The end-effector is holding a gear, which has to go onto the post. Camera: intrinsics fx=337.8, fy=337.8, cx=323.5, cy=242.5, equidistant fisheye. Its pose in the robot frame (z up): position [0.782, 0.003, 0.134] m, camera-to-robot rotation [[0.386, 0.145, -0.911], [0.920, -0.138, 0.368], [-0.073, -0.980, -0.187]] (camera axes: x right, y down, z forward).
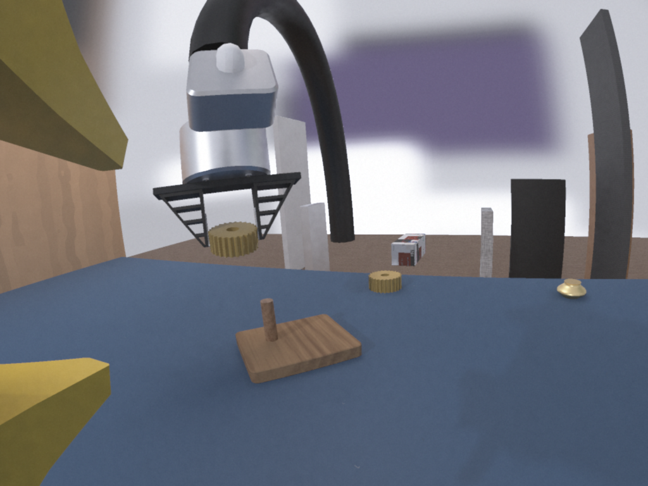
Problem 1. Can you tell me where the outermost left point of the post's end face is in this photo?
(260, 301)
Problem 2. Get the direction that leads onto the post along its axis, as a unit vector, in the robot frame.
[0.00, 0.00, -1.00]
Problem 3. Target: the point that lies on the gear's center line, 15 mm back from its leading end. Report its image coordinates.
(232, 230)
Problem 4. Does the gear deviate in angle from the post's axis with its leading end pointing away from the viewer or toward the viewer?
Away
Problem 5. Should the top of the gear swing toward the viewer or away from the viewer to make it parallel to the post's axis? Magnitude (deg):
Away, 12 deg
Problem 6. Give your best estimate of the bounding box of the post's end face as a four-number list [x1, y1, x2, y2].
[260, 298, 273, 302]
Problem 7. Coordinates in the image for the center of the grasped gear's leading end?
(234, 247)
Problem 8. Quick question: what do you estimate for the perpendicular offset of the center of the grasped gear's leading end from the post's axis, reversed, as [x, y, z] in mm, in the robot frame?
[25.9, 16.7, 0.0]
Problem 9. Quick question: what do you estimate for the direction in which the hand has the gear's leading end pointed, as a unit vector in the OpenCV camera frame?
[0.00, 0.93, 0.37]
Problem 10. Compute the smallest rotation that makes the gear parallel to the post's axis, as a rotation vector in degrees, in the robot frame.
[0, -12, 0]
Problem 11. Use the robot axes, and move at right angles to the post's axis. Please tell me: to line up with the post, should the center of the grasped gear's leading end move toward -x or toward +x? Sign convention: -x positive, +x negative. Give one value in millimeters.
-25.9
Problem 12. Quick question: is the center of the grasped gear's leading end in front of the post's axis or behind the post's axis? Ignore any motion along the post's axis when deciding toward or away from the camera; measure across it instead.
Behind
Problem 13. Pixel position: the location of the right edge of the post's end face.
(273, 299)
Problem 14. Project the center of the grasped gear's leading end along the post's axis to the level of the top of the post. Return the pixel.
(240, 294)
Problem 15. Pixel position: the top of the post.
(266, 300)
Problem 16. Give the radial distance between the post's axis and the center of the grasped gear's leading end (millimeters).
30.8 mm
